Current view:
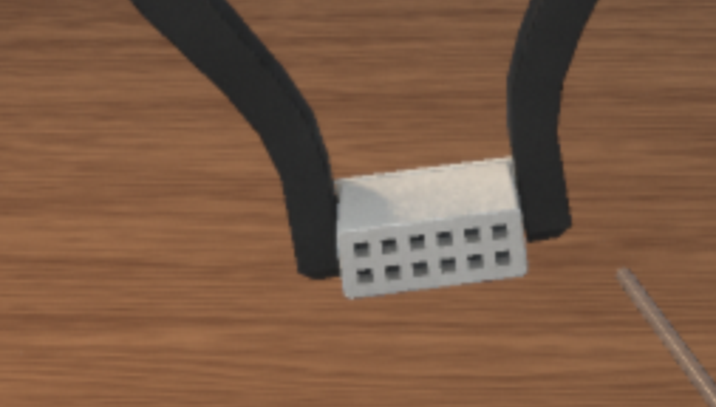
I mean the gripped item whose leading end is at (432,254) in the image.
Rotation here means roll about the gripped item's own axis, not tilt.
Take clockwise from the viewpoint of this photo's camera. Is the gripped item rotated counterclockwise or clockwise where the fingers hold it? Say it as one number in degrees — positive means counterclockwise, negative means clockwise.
-2
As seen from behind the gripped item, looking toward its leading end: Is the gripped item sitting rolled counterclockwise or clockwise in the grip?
counterclockwise
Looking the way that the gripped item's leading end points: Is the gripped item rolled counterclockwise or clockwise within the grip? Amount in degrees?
counterclockwise, 2°
